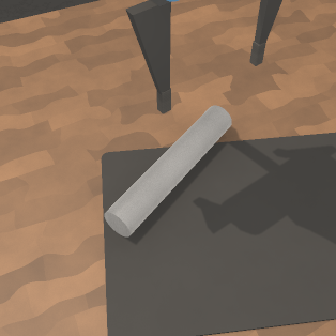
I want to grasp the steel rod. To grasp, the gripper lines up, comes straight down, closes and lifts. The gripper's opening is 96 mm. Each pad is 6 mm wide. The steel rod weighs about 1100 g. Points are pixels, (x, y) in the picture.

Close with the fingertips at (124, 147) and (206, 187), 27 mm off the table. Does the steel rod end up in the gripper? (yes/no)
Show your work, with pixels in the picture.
Way in: clear.
The fingers overlap it by 5 mm from their tips.
They meet a corner or a slope.
That's too steep for friction to hold.
Answer: no
